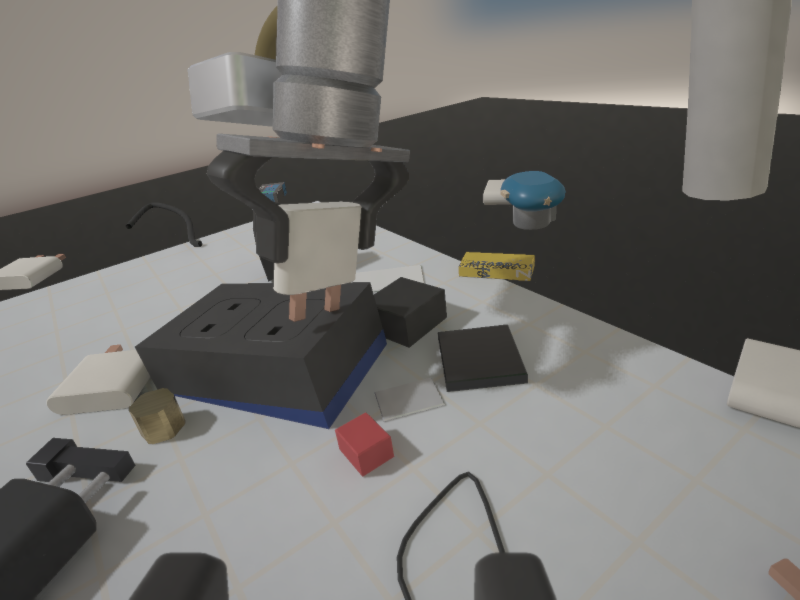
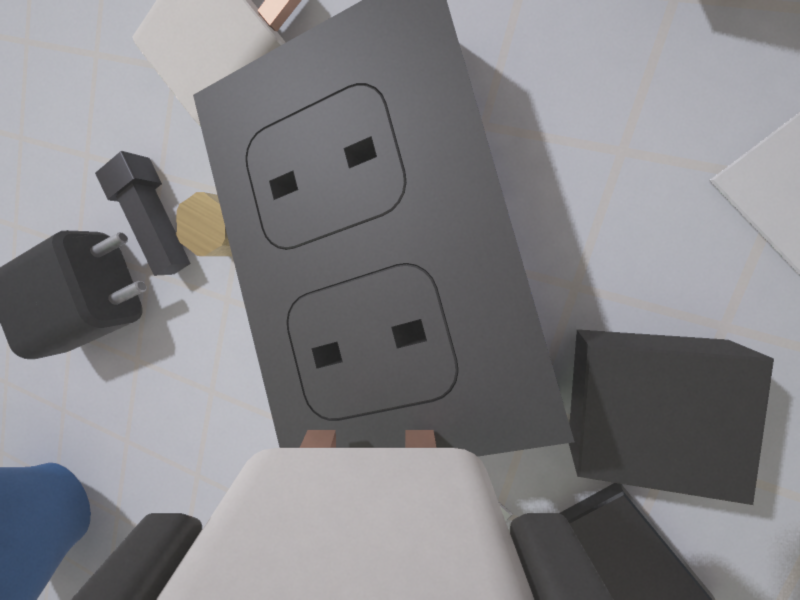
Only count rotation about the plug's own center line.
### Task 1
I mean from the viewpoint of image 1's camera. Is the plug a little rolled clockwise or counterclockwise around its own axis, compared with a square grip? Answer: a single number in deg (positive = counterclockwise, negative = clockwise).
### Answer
0
